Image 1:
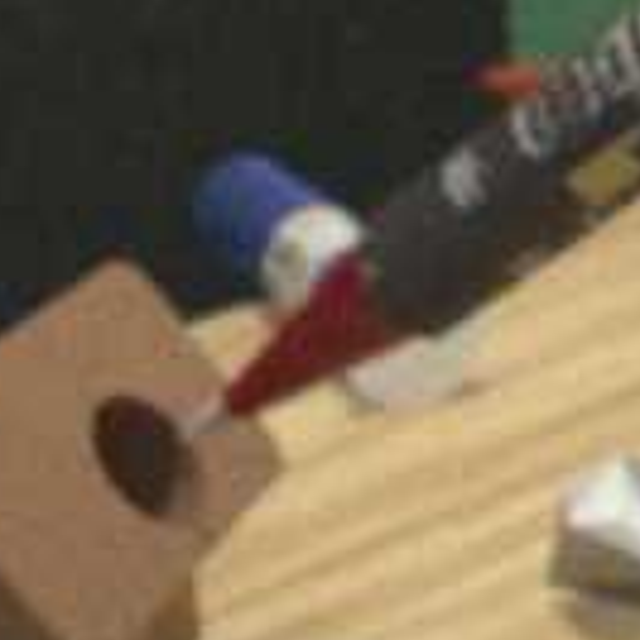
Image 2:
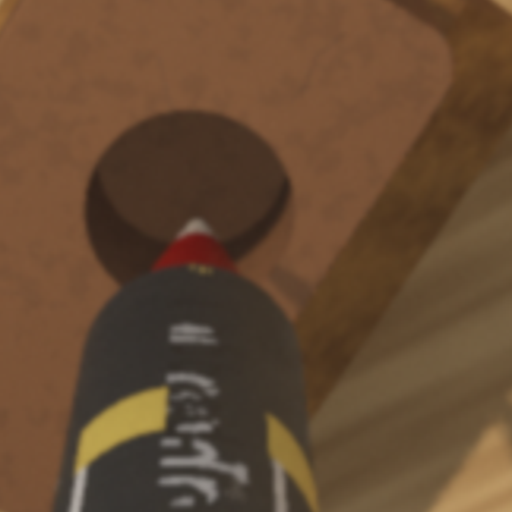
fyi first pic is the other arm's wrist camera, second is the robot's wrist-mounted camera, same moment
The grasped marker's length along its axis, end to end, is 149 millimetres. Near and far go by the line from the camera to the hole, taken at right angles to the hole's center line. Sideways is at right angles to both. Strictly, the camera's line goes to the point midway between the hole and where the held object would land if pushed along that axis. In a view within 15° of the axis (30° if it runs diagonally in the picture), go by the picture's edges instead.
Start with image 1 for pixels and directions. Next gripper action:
It's lined up and straight, so slide it straight in.
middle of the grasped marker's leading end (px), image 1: [184, 441]
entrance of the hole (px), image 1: [150, 460]
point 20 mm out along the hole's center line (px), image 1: [242, 392]
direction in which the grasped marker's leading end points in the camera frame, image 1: [-0.72, 0.47, 0.51]
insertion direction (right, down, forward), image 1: [-0.72, 0.47, 0.51]
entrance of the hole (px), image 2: [189, 211]
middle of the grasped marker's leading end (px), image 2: [197, 228]
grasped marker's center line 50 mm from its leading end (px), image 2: [190, 394]
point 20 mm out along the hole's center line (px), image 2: [186, 266]
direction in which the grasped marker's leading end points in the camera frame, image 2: [-0.03, -0.22, 0.98]
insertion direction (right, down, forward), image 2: [-0.03, -0.22, 0.98]
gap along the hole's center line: 6.5 mm
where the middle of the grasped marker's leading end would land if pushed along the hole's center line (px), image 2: [198, 211]
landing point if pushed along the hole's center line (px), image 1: [155, 462]
